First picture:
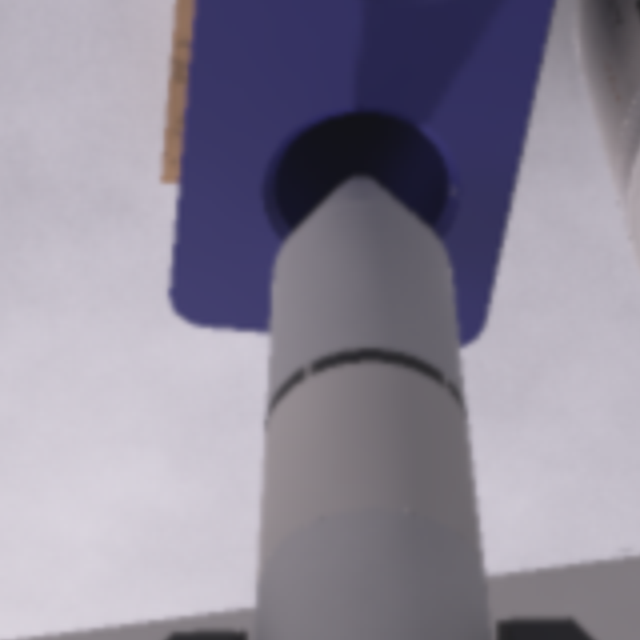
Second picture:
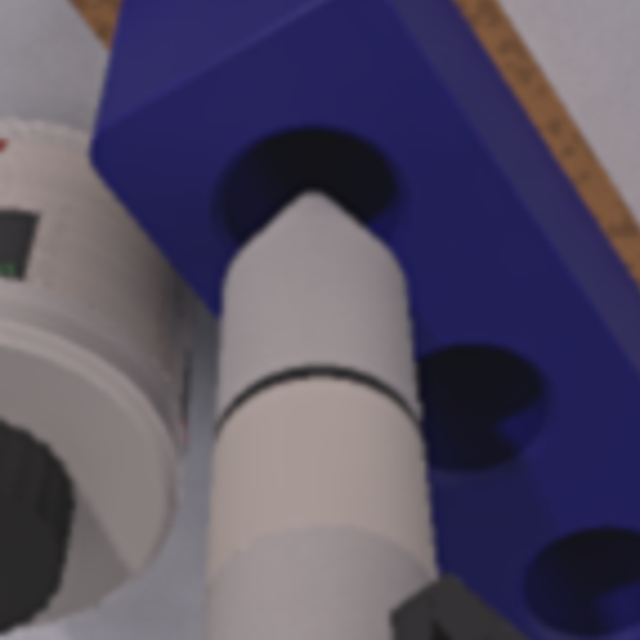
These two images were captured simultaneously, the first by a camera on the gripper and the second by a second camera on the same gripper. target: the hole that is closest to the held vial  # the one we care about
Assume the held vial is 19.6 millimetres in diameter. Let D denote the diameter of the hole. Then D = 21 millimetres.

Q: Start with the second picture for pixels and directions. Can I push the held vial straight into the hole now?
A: Yes. It's lined up and straight, so slide it straight in.
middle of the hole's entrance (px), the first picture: [362, 193]
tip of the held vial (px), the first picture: [360, 194]
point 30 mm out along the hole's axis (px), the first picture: [366, 349]
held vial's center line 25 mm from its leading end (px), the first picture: [363, 320]
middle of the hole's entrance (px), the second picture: [311, 212]
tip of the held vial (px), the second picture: [313, 211]
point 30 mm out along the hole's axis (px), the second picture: [314, 367]
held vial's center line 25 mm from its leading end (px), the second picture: [315, 338]
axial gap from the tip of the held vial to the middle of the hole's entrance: 0 mm
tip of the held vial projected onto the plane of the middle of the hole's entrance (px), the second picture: [313, 210]
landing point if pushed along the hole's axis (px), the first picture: [360, 193]

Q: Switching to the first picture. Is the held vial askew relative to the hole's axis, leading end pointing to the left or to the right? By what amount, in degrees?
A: 0°
